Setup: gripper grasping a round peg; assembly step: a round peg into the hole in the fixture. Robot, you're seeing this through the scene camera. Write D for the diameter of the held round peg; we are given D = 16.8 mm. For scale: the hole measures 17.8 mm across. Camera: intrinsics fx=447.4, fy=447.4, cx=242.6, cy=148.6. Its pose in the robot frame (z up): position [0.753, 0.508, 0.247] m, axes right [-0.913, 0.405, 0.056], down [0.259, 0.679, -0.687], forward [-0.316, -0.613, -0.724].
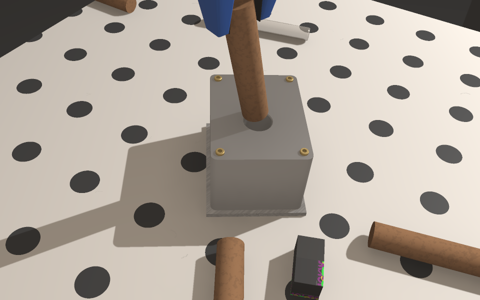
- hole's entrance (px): (258, 120)
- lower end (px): (255, 111)
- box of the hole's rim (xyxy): [244, 111, 271, 130]
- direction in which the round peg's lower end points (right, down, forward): [0.13, 0.55, 0.82]
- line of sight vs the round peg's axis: 39.1°
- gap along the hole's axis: 5.5 mm
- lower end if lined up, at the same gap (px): (258, 114)
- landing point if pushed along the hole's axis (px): (254, 117)
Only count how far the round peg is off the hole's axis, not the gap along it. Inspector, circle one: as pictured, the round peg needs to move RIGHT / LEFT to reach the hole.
Right
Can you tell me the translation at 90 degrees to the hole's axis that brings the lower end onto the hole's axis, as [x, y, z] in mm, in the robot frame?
[-0.9, 3.4, 0.0]
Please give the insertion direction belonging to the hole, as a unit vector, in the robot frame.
[0.00, 0.00, -1.00]
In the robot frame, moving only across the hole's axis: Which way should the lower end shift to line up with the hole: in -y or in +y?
+y
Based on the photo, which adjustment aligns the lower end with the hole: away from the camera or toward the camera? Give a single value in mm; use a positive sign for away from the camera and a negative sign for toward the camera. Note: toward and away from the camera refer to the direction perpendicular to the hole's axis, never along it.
-2.5
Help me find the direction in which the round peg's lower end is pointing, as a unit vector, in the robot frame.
[-0.23, -0.08, -0.97]
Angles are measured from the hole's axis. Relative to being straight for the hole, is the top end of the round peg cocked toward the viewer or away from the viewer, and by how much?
Toward the viewer, 10.6°
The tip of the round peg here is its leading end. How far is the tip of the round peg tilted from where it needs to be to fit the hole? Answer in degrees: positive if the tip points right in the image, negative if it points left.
+9.6°
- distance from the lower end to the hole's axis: 3.5 mm
